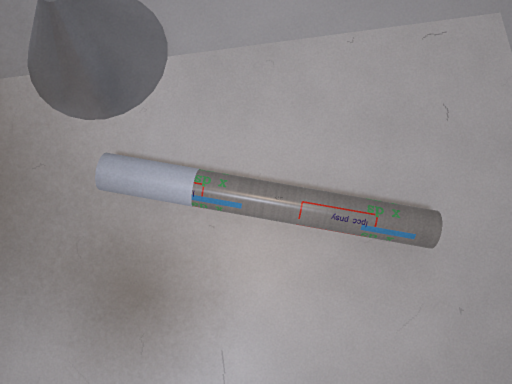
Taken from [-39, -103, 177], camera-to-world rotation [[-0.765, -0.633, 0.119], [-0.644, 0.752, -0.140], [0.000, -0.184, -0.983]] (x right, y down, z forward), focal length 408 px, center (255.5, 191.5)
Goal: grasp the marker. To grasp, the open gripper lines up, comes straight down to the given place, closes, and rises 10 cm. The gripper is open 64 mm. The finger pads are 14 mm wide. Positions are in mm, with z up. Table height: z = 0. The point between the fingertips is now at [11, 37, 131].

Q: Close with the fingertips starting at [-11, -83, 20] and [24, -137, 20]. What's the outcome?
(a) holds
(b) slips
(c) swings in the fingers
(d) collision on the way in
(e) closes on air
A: e
